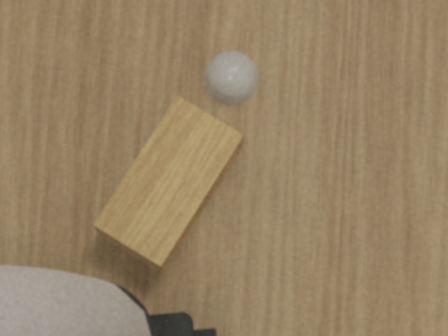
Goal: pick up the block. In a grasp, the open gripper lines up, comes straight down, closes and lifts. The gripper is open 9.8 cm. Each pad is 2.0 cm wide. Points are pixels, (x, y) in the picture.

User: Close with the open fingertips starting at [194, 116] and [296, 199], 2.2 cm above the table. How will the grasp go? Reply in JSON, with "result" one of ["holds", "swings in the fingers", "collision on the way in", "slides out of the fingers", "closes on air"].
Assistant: {"result": "collision on the way in"}
